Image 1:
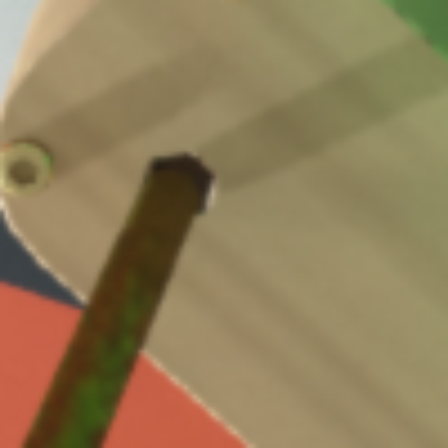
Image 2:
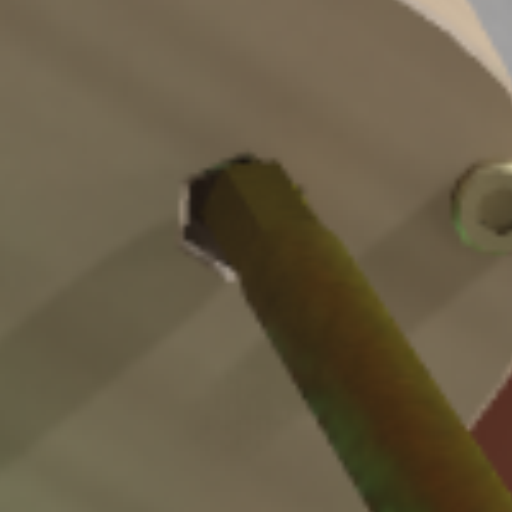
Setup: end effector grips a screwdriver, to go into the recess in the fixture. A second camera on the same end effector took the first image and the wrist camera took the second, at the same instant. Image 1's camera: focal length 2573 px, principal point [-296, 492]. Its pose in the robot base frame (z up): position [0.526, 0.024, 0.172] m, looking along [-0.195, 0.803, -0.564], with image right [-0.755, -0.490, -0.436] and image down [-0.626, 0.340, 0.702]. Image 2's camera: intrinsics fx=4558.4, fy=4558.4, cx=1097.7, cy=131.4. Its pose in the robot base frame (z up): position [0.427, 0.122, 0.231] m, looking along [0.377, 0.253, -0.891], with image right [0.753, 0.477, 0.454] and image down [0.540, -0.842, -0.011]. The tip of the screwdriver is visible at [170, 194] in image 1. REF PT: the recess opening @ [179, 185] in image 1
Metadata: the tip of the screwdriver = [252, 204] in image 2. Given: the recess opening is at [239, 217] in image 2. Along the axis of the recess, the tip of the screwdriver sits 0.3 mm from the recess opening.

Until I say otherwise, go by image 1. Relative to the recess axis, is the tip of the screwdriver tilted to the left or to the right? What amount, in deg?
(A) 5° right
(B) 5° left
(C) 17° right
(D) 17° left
A
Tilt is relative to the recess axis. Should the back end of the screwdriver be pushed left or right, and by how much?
Right, 5°
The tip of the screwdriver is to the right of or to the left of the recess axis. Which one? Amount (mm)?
0.5 mm left
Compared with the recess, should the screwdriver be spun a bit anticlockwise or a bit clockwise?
anticlockwise
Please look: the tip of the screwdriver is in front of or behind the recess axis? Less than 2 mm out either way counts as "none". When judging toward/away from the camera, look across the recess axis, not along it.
none
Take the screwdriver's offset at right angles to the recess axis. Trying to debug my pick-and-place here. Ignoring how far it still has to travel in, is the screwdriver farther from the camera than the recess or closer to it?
Farther
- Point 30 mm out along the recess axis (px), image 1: [135, 393]
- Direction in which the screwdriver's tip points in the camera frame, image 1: [0.33, -0.52, 0.79]
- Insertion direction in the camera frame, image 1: [0.24, -0.55, 0.80]
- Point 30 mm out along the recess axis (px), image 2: [311, 446]
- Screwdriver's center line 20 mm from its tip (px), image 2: [342, 348]
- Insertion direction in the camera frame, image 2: [-0.27, -0.27, 0.92]
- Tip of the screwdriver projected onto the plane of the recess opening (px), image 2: [251, 202]
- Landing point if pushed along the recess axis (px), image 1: [171, 192]
